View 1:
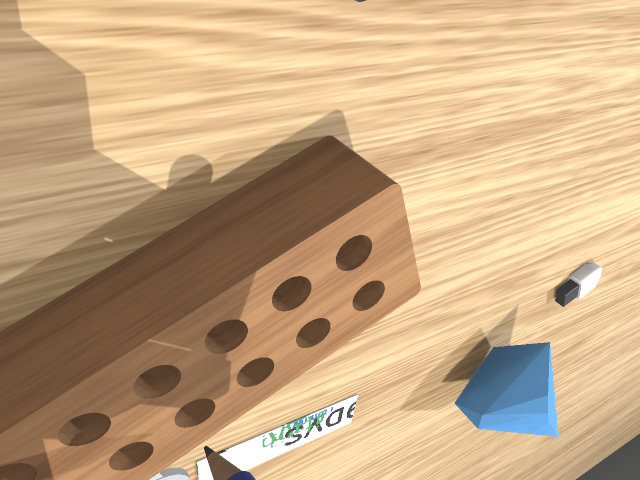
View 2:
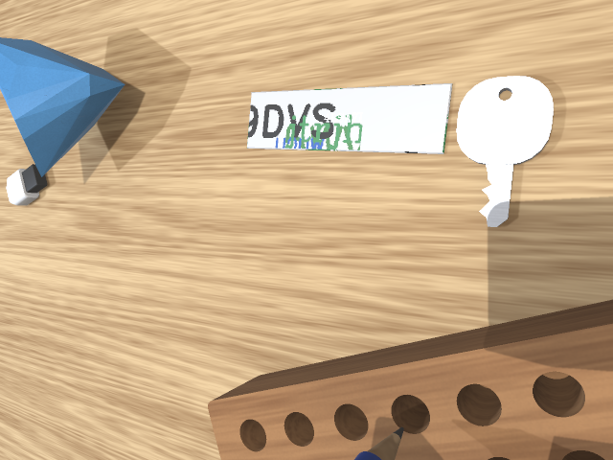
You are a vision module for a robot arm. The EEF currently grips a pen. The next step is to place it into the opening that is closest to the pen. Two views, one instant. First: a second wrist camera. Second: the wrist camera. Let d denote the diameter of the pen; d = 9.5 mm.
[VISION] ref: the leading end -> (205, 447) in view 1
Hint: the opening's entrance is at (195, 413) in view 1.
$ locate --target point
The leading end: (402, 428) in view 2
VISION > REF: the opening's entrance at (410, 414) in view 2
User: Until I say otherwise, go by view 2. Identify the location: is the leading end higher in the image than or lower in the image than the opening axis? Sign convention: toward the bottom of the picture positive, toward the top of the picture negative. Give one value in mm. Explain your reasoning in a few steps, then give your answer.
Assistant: Leading end at (402, 428), opening at (410, 414)
Gap along the axis ≈ 10.7 mm
Pushed straight in, it lands at (412, 413)
Its miss has a component of 0.7 px toward the top of the picture
Scale that way ≈ 3.39 px/mm
Offset = 0.7 / 3.39 = 0.2 mm
So: -0.2
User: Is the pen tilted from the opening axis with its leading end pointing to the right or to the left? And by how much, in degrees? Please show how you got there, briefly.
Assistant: Leading end at (402, 428)
10 mm back along its center line: (385, 452)
If it were straight, that would be at (391, 444)
The difference has a component of 6.8 px to the left
At about 3.99 px/mm, that's 6.8 / 3.99 = 1.7 mm
Its tail end leans asin(1.7 / 10) = 10° that way, so its leading end points to the right
So: right, 10°
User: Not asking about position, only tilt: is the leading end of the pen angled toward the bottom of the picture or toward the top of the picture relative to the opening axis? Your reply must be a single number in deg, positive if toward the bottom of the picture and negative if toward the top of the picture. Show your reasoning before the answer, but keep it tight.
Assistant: Leading end at (402, 428)
10 mm back along its center line: (385, 452)
If it were straight, that would be at (391, 444)
The difference has a component of 9.9 px toward the bottom of the picture
At about 3.92 px/mm, that's 9.9 / 3.92 = 2.5 mm
Its tail end leans asin(2.5 / 10) = 14° that way, so its leading end points toward the top of the picture
So: -14
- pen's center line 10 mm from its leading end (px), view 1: (223, 471)
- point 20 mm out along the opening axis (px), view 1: (219, 478)
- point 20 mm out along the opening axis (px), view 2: (390, 443)
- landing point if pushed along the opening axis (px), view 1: (193, 414)
